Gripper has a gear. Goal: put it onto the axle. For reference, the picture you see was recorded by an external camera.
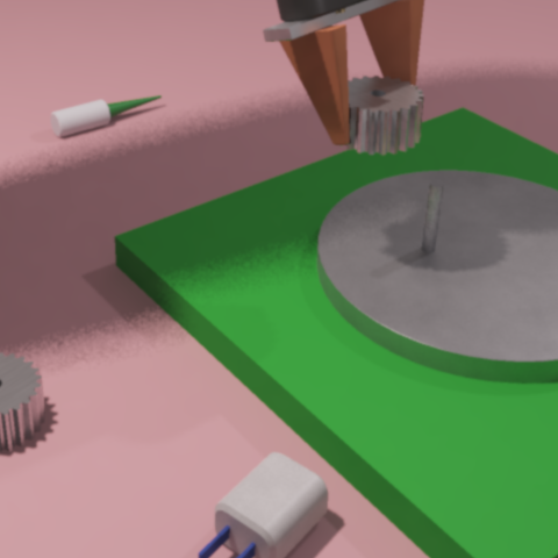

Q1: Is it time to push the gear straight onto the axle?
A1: Not yet. Shift the gear 32 mm right and 12 mm away from the camera. Then guide it straight on.
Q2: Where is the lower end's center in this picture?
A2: [375, 134]
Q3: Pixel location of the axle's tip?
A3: [436, 183]
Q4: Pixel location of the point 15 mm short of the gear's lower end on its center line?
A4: [377, 106]
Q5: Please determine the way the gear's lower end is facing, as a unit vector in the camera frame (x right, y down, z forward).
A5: [0.02, 0.89, 0.46]
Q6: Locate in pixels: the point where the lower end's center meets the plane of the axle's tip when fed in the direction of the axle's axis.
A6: [370, 188]
